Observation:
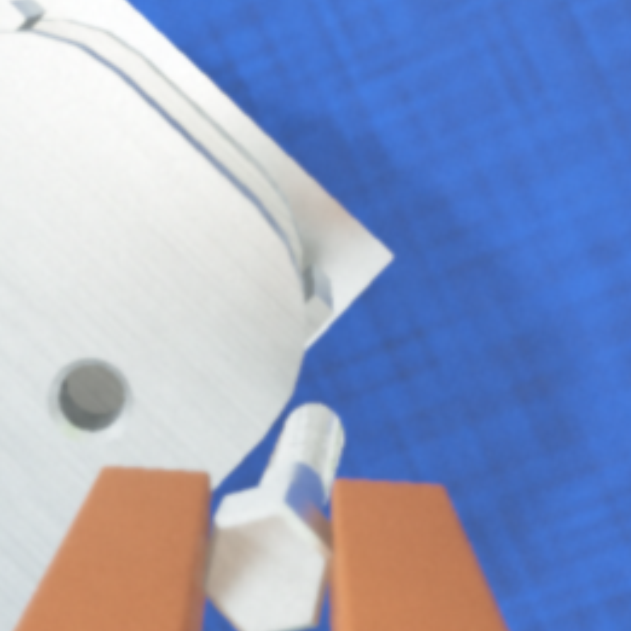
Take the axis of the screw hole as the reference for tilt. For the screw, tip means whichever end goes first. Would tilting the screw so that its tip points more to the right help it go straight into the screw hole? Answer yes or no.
no
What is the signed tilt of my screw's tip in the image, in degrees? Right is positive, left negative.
7°
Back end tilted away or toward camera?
toward
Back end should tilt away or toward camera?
away
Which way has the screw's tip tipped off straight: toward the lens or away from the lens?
Away from the lens, by 2°.
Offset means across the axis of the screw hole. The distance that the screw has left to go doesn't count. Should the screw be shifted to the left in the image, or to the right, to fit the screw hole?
It should be shifted to the left.
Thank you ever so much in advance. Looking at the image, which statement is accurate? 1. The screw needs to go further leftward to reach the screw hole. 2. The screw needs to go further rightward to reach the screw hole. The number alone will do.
1
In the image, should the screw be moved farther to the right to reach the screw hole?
No
